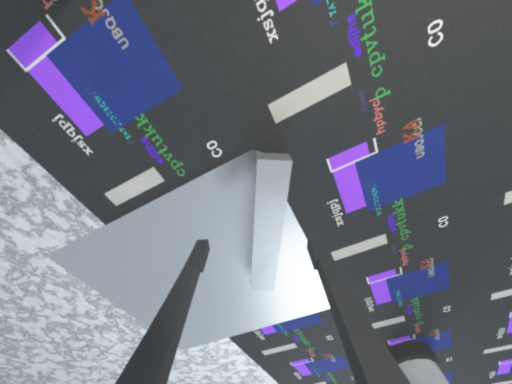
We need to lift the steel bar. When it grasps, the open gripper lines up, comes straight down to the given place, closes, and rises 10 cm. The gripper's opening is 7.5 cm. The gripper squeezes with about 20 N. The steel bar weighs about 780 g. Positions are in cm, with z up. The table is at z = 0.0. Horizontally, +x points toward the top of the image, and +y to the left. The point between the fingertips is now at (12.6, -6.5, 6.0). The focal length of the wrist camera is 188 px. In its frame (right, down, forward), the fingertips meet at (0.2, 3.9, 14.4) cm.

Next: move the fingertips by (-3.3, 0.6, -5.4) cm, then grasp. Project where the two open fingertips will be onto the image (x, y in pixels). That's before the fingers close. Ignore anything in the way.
(218, 232) and (286, 230)

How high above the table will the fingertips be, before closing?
0.6 cm

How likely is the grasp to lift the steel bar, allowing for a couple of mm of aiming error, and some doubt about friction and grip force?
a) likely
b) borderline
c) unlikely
a

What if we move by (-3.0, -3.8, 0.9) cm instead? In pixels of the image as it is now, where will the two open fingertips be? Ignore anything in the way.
(258, 279) and (352, 277)

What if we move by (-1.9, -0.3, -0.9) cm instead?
(217, 253) and (304, 251)

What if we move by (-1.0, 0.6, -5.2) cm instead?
(215, 215) and (287, 214)

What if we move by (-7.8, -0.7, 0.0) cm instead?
(226, 305) and (304, 303)

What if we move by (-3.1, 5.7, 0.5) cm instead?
(142, 277) and (233, 275)

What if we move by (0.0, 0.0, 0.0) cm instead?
(208, 243) and (306, 242)

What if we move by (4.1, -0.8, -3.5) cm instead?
(221, 177) and (311, 175)
